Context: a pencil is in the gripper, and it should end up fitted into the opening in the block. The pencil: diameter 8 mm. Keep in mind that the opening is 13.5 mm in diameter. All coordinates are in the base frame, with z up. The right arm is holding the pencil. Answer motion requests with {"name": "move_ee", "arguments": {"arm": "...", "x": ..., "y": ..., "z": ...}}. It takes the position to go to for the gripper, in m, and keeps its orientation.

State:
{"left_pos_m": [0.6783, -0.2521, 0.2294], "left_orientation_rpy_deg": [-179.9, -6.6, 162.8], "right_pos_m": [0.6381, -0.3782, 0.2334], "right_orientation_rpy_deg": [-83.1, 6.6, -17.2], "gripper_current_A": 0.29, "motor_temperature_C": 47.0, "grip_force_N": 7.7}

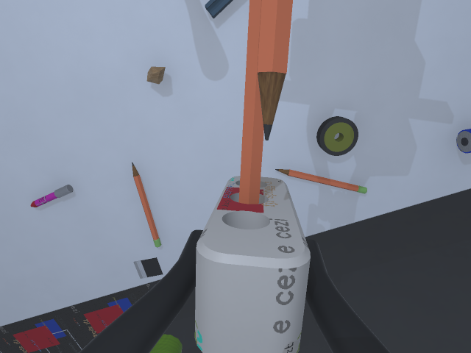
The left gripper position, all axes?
[0.6783, -0.2521, 0.2294]
